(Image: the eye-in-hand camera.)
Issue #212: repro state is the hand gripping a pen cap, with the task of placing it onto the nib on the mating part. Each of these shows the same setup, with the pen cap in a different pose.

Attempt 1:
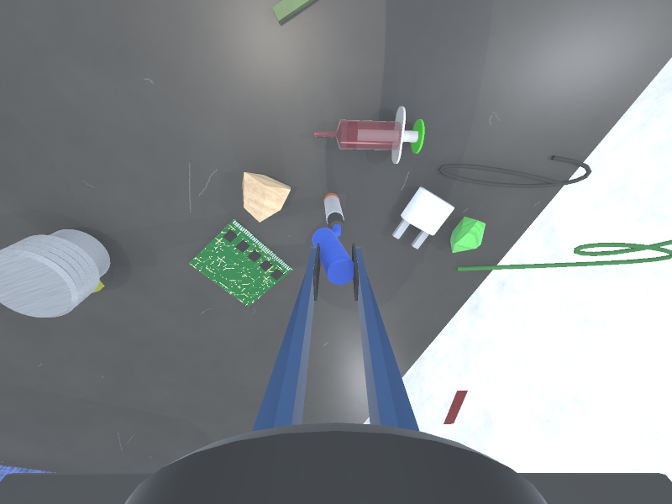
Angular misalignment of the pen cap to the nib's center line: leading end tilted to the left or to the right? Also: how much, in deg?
10° left
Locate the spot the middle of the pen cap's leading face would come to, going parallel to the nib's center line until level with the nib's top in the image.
(323, 237)

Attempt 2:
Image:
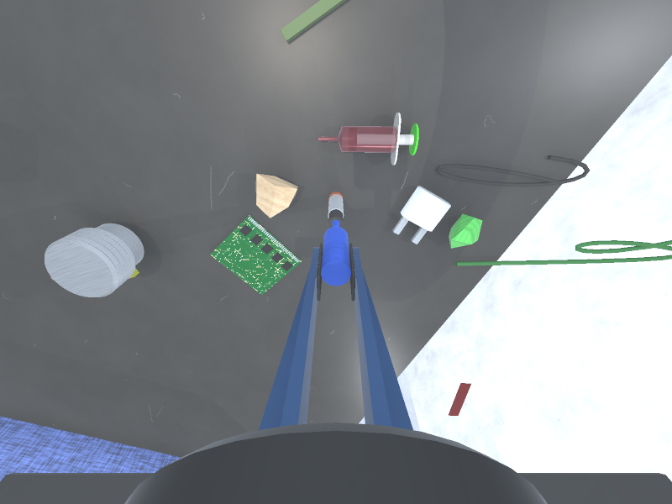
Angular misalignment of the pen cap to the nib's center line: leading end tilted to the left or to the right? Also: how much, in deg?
0°
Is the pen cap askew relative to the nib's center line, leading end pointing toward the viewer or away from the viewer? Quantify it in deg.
0°
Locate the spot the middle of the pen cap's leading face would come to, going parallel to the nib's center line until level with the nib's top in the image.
(336, 222)

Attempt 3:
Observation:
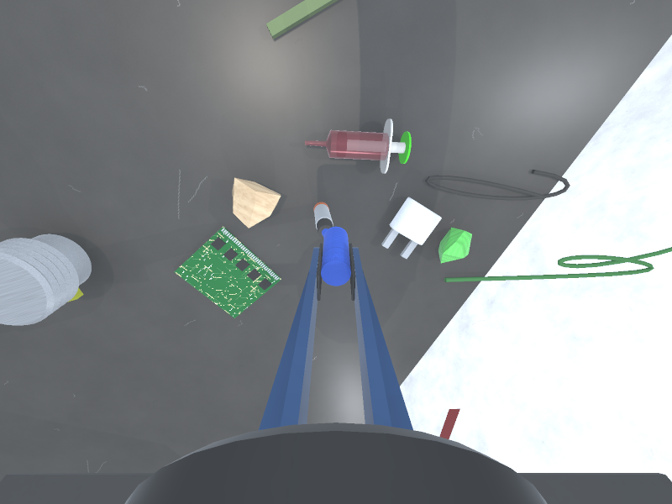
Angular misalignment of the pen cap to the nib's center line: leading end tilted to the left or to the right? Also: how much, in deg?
7° right
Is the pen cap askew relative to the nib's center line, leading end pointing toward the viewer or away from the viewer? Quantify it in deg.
3° toward
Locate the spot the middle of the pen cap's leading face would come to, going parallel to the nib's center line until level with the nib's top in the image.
(335, 236)

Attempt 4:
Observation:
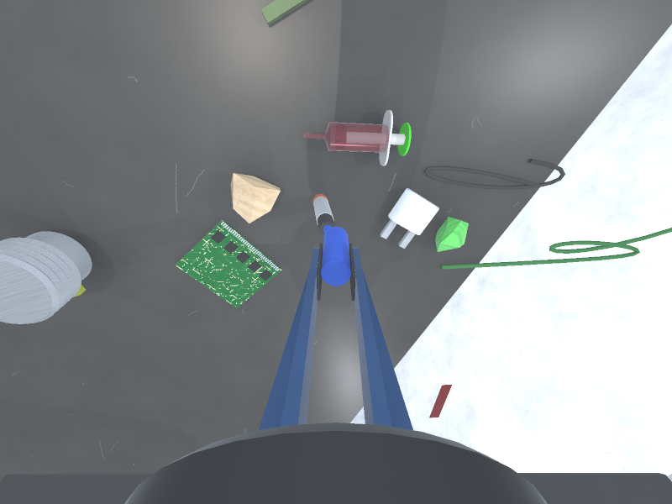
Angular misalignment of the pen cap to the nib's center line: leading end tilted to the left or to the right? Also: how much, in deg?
7° right
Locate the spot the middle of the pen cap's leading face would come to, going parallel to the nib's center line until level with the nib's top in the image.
(335, 234)

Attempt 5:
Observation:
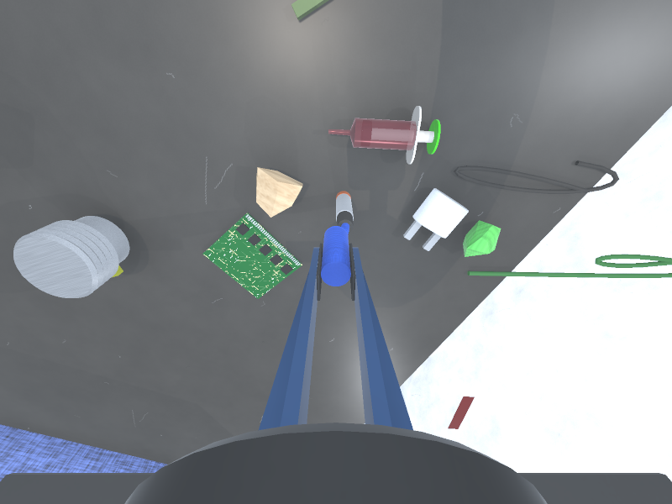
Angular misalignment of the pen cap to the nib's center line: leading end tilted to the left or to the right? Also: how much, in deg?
0°
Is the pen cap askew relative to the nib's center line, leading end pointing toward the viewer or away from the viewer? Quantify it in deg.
1° toward
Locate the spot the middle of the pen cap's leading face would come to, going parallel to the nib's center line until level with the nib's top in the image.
(336, 235)

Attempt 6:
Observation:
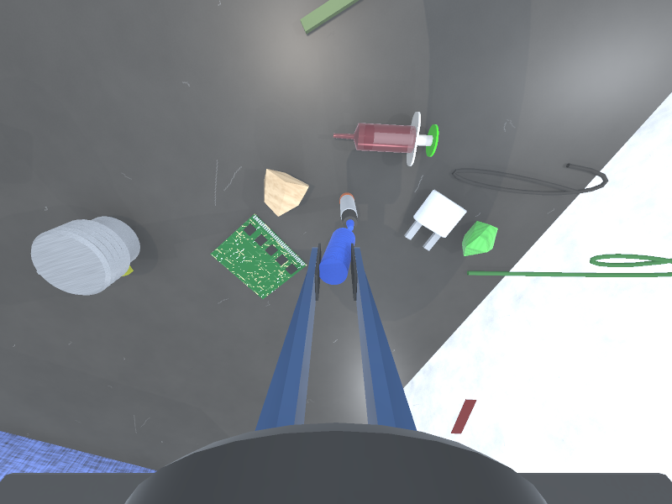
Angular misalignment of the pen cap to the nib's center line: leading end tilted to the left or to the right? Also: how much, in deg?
9° right
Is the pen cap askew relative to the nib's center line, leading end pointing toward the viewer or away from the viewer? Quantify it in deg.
1° away
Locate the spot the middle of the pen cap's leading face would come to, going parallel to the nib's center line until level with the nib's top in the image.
(343, 231)

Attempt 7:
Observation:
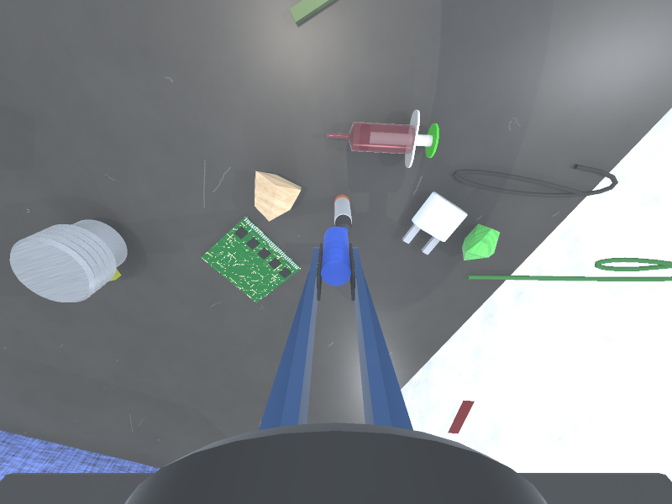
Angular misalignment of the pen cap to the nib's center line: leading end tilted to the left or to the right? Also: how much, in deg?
0°
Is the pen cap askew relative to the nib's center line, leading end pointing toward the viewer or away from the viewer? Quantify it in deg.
0°
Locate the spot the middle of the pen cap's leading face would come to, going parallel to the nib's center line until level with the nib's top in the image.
(336, 237)

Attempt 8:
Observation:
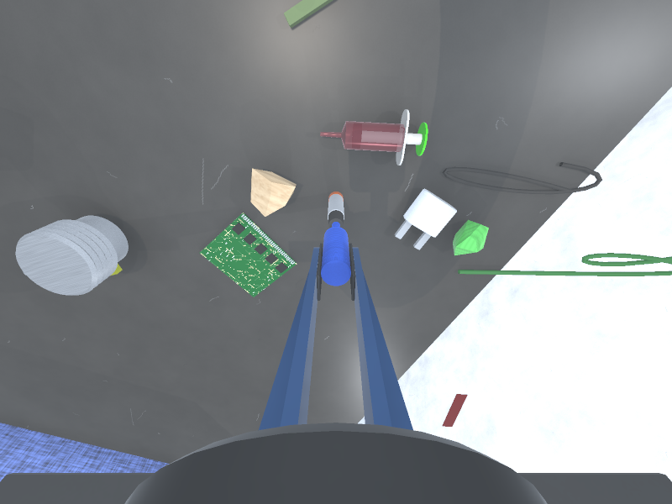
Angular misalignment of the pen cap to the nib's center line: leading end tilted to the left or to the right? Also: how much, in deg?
0°
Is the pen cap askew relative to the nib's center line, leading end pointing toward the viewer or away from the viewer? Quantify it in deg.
0°
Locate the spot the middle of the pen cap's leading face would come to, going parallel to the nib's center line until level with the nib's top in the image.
(336, 231)
